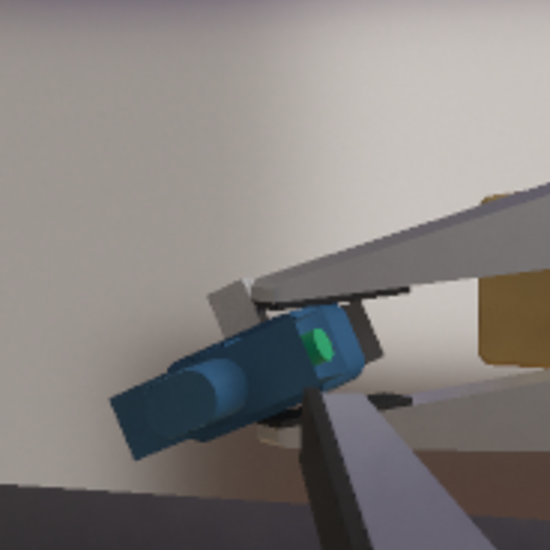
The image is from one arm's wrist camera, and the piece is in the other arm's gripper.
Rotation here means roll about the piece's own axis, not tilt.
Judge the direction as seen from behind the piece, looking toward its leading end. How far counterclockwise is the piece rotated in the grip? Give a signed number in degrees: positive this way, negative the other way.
-23
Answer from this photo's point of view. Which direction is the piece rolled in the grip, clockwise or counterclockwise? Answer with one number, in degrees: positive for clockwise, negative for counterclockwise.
-23
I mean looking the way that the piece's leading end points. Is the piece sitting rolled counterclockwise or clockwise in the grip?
Clockwise
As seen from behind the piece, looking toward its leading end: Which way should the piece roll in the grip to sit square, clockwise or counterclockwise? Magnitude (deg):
23° counterclockwise
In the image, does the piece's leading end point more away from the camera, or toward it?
Toward
